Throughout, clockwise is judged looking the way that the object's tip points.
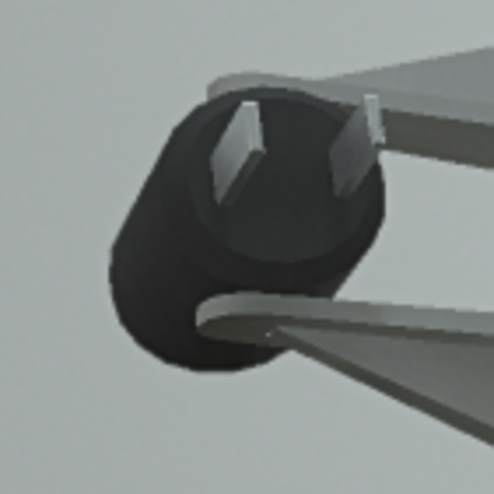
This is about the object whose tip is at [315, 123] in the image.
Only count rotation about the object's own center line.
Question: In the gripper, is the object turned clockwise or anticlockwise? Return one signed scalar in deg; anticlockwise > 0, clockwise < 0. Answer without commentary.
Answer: -8
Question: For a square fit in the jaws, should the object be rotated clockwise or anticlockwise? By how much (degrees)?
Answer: anticlockwise, 8°
